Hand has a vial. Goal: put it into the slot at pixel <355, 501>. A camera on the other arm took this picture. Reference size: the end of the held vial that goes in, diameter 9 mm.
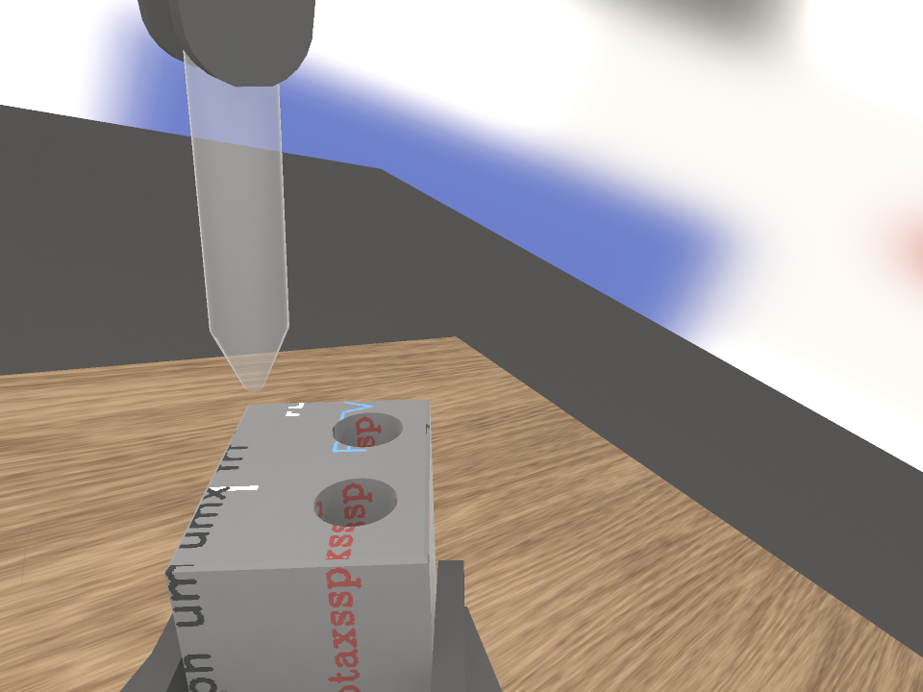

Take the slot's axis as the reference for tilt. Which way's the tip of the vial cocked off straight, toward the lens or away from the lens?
Away

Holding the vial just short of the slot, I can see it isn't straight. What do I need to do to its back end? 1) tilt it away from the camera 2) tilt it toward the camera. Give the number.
1

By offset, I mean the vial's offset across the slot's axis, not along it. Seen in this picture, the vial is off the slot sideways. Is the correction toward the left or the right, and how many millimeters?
Toward the right, 11 mm

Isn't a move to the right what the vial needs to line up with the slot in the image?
Yes

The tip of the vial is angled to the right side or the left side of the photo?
It is angled to the left side.

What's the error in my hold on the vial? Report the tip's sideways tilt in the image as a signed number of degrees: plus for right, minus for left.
-3°
